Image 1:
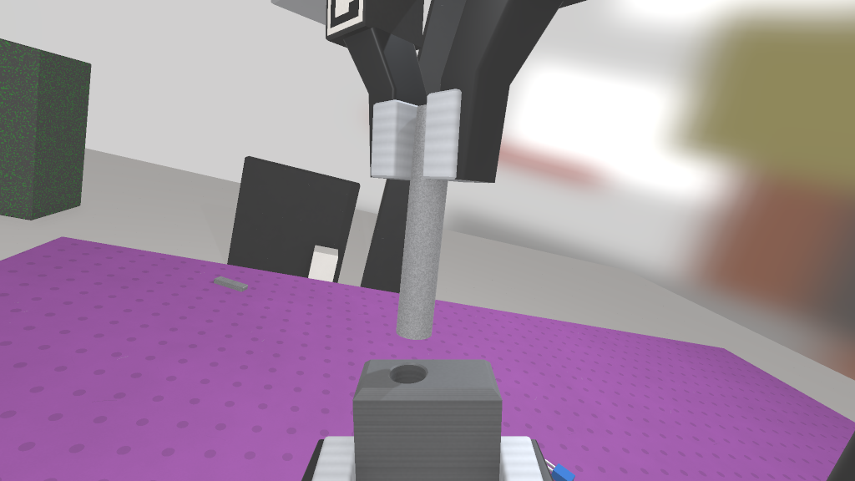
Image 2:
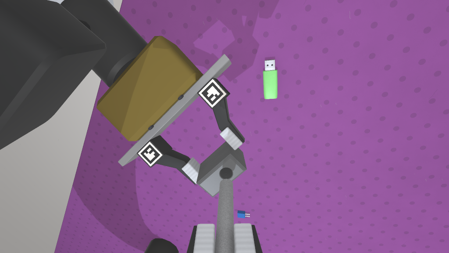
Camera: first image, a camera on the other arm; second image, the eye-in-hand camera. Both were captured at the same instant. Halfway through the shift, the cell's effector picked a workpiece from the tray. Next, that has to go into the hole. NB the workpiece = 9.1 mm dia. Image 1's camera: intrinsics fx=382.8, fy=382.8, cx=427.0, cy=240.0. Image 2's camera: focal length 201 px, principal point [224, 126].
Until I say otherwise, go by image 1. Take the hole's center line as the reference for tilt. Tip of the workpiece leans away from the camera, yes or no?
No

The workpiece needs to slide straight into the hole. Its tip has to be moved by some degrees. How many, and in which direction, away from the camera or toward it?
3 degrees, away from the camera.

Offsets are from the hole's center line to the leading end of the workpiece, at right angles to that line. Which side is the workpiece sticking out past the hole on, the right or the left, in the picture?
right

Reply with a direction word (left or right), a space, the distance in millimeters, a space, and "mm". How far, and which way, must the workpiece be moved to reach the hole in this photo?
left 1.6 mm

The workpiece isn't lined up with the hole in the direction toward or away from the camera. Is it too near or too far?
Too far

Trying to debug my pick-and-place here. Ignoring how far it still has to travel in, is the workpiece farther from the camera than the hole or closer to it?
Farther

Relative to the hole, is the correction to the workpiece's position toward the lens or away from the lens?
Toward the lens

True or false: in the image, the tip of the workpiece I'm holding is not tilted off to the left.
False

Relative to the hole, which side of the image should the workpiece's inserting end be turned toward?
Right
